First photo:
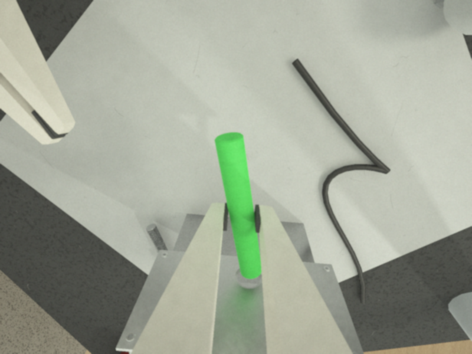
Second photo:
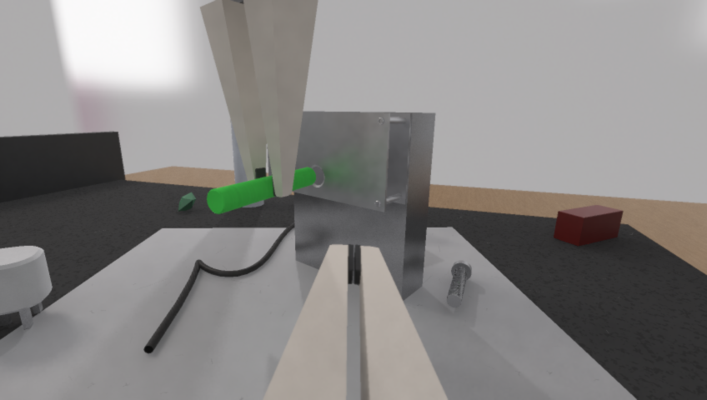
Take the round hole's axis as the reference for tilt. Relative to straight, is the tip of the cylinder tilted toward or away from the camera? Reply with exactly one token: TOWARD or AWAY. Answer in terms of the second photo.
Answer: AWAY
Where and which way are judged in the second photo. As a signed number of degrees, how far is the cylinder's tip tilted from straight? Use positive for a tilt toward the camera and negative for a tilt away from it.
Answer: -11.5°
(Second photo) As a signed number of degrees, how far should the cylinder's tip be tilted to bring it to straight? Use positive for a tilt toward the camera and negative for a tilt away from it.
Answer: +11.5°
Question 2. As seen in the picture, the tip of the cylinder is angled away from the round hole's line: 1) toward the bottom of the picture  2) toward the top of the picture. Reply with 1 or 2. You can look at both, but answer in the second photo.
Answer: 2
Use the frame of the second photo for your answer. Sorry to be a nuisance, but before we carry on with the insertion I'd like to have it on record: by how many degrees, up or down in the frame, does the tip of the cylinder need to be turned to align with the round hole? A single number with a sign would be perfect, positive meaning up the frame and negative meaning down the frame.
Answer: -3.1°
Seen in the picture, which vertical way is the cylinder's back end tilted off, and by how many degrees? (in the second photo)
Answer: Down, 3.1°
